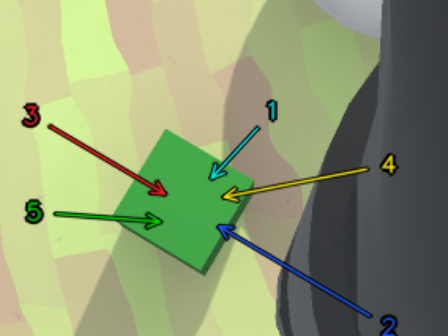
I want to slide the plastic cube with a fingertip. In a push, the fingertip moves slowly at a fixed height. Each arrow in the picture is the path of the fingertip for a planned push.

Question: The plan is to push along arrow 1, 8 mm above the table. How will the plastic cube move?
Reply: It slides along with almost no turn.
